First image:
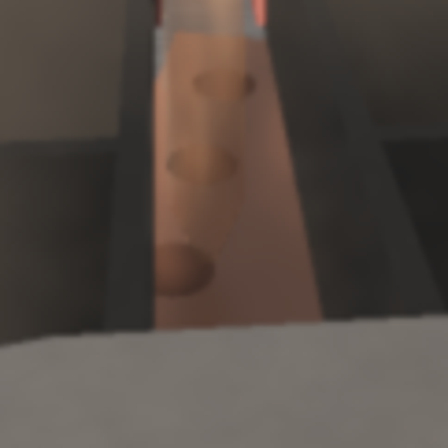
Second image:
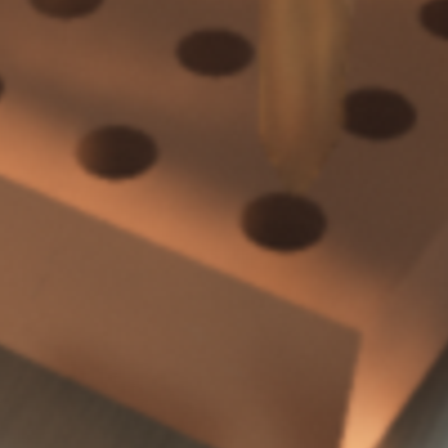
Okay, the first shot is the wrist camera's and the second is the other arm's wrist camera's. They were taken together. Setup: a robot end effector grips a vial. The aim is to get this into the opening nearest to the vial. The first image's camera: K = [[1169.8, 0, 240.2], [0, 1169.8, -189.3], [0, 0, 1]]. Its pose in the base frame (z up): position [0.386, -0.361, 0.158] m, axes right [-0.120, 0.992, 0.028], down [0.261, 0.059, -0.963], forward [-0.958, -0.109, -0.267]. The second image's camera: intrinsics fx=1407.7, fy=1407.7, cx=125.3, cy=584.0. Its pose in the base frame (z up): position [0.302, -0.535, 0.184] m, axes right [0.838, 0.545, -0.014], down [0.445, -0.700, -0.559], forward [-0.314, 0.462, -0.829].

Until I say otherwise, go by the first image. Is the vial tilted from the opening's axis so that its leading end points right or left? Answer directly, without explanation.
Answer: Right
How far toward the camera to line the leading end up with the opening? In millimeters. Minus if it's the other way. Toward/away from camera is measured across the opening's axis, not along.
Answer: 0.0
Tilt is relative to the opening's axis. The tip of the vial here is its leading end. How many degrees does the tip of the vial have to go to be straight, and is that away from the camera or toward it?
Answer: 2°, away from the camera
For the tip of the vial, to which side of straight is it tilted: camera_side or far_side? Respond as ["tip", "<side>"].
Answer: ["tip", "camera_side"]
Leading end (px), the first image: (207, 257)
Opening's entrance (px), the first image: (173, 269)
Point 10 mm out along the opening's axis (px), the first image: (174, 213)
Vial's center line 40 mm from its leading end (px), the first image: (203, 18)
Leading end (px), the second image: (296, 189)
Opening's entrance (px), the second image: (283, 222)
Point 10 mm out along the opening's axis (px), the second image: (288, 168)
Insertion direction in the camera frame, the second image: [0.01, 0.56, 0.83]
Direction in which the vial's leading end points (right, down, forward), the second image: [0.06, 0.54, 0.84]
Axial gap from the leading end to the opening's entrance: 2.1 mm
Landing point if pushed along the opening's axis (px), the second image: (295, 200)
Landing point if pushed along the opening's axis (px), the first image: (207, 269)
